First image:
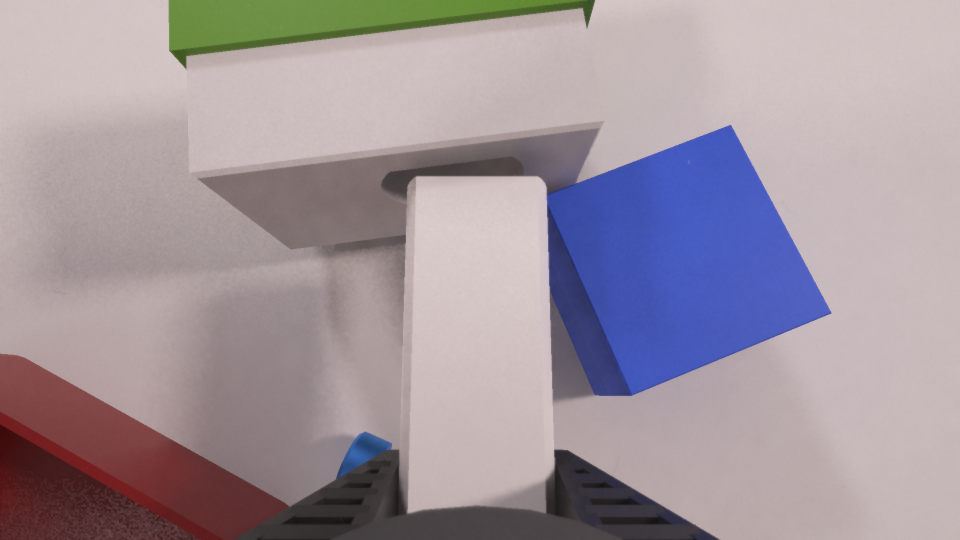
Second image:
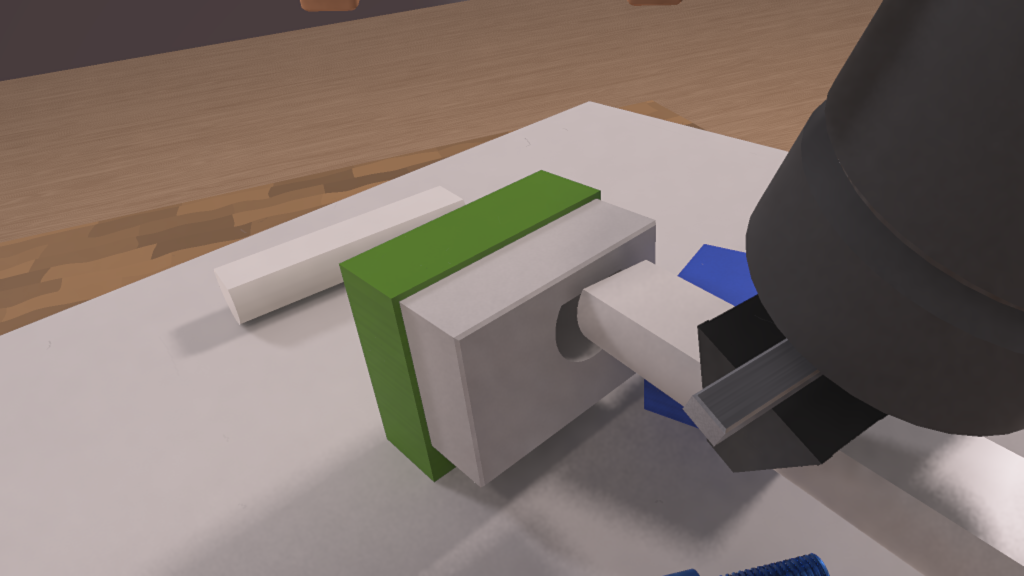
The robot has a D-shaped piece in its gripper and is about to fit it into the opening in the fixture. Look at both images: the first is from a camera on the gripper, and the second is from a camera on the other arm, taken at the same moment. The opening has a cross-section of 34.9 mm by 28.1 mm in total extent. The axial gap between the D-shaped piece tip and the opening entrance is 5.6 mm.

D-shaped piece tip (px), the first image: (476, 191)
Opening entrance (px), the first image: (453, 181)
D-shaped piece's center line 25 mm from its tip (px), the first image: (476, 298)
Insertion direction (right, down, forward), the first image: [-0.13, -0.97, 0.21]
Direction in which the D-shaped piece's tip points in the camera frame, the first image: [0.00, -0.98, 0.22]
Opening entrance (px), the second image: (593, 313)
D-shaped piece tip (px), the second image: (615, 298)
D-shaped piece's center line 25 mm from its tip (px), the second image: (671, 332)
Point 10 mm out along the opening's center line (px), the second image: (616, 325)
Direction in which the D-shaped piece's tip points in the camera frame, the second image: [-0.56, -0.39, 0.73]
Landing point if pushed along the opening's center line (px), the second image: (603, 291)
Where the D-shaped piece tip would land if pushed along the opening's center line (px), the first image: (473, 169)
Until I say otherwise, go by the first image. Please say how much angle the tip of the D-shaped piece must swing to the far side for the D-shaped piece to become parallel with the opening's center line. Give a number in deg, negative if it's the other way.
-1
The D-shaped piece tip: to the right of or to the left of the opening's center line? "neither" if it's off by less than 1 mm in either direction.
Right
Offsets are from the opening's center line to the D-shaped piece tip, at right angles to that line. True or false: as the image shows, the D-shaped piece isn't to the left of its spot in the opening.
True
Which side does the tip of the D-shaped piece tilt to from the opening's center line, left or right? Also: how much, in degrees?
7 deg right
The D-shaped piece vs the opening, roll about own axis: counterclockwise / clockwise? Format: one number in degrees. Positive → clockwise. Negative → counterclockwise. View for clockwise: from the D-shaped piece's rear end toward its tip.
1
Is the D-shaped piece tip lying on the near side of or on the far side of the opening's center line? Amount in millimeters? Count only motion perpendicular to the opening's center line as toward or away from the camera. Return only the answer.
5.9 mm to the near side
